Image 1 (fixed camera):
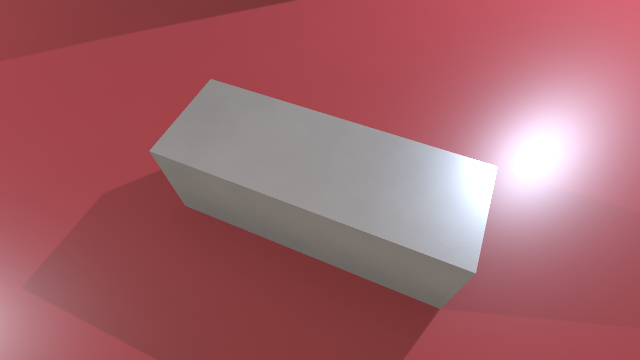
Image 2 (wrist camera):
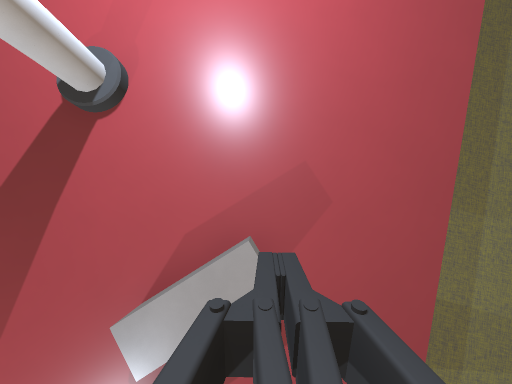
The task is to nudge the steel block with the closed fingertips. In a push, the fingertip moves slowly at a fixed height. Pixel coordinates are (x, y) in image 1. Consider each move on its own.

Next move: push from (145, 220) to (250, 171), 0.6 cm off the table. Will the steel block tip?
No

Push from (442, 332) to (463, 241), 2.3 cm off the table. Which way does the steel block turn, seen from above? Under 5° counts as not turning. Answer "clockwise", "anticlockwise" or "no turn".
anticlockwise

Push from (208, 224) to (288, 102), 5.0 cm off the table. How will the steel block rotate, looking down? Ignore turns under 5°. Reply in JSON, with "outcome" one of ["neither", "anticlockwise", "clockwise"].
{"outcome": "clockwise"}
